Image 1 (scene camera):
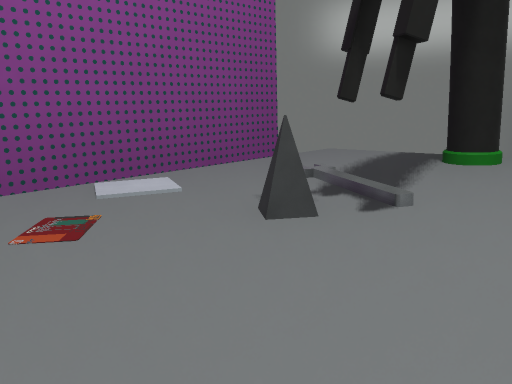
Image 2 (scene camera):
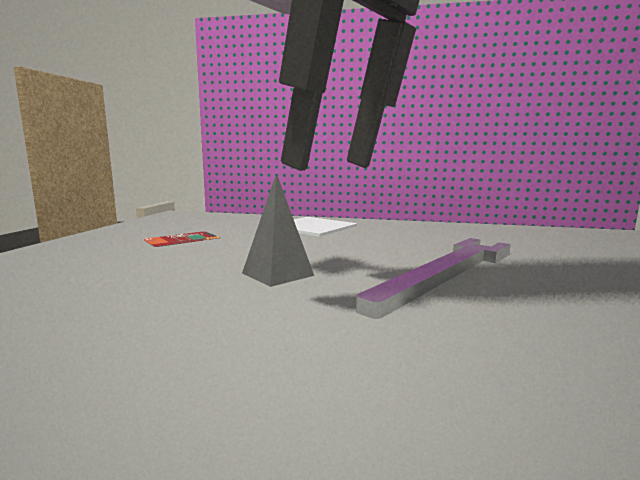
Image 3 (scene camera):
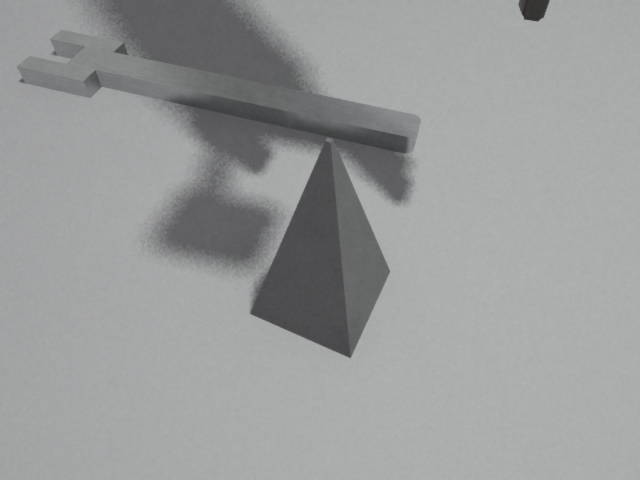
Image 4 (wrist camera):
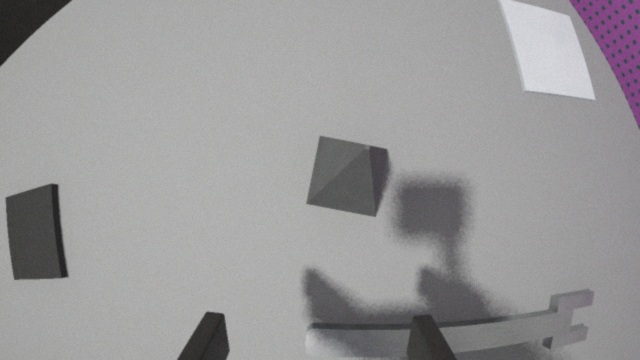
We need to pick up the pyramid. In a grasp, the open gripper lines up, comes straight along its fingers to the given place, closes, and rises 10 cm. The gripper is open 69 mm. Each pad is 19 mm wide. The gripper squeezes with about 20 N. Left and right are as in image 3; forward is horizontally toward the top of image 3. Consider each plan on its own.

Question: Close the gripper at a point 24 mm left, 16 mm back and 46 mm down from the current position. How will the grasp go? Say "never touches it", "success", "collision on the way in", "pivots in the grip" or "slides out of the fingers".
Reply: never touches it

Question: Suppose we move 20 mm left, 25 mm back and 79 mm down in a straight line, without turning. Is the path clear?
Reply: Yes.

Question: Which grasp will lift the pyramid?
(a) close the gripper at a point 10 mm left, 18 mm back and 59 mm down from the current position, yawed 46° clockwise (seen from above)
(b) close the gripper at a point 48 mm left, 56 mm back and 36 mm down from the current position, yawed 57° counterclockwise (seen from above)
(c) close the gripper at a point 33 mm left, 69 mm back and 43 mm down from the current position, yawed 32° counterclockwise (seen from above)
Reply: (c)

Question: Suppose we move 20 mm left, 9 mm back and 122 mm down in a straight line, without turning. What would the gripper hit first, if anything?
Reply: The table

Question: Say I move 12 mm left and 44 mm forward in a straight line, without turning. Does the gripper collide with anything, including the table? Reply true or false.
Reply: false
